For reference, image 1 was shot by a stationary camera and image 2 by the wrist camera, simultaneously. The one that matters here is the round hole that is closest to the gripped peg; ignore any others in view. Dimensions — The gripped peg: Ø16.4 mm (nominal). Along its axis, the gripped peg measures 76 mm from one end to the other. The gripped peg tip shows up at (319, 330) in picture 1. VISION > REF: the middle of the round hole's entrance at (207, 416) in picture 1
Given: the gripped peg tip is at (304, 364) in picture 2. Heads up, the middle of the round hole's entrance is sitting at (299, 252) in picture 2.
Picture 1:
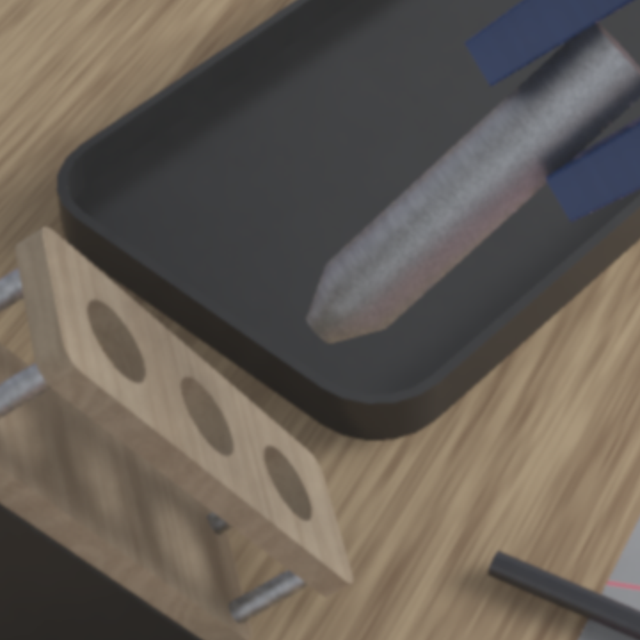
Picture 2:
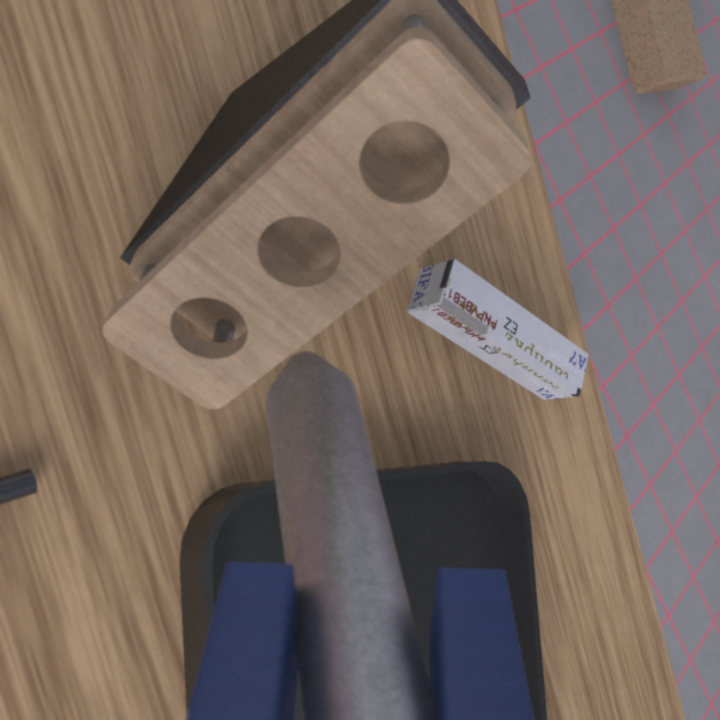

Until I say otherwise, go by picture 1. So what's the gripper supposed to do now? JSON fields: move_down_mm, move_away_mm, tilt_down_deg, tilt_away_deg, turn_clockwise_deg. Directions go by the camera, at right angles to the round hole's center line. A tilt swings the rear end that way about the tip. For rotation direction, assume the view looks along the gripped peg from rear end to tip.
{"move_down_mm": 3.3, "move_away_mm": -8.8, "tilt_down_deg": 11, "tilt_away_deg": 1, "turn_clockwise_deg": 0}

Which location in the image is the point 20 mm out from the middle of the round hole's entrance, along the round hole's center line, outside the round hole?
(296, 363)

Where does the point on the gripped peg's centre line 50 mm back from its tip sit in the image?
(514, 150)

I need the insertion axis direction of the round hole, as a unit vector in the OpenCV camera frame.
[-0.84, 0.49, 0.21]

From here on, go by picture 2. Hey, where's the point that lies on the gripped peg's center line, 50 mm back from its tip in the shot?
(346, 588)

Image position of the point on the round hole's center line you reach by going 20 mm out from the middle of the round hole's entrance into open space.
(289, 311)

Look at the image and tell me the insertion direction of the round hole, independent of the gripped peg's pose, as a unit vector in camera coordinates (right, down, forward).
[0.03, -0.64, 0.77]

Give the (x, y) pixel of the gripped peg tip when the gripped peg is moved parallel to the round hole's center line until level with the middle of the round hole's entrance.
(314, 289)

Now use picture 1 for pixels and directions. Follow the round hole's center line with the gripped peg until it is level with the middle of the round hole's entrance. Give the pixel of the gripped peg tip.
(211, 393)
